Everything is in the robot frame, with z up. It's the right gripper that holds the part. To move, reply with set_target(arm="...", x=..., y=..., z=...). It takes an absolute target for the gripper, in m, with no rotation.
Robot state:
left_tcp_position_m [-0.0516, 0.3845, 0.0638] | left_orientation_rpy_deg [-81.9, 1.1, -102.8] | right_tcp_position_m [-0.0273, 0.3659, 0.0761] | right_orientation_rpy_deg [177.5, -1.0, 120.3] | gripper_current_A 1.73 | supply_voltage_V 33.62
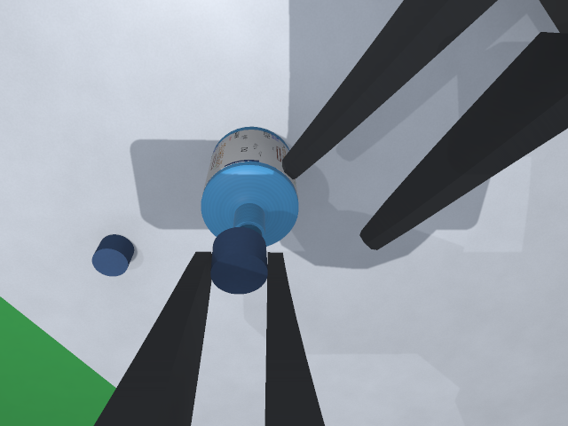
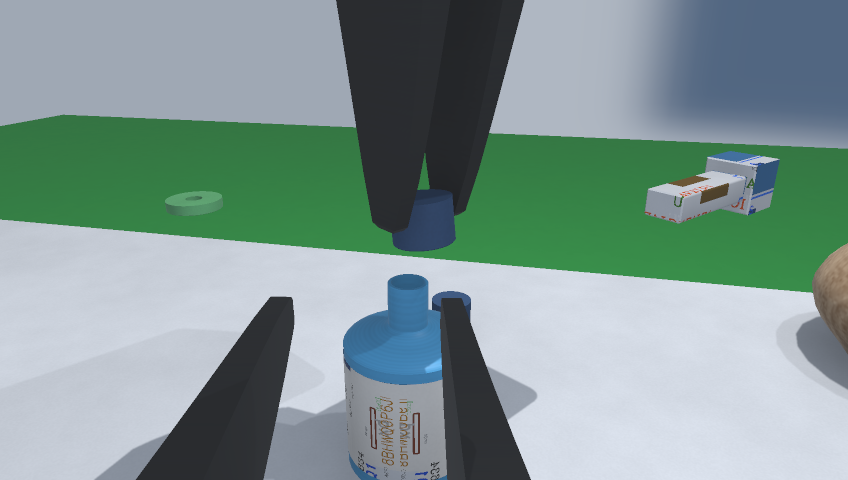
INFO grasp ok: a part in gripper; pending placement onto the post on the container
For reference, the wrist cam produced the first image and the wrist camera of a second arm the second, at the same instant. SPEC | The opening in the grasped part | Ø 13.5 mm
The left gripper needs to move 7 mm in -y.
set_target(arm="left", x=-0.0516, y=0.3775, z=0.0638)
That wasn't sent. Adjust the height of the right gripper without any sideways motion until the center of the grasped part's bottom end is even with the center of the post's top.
set_target(arm="right", x=-0.0273, y=0.3659, z=0.0636)
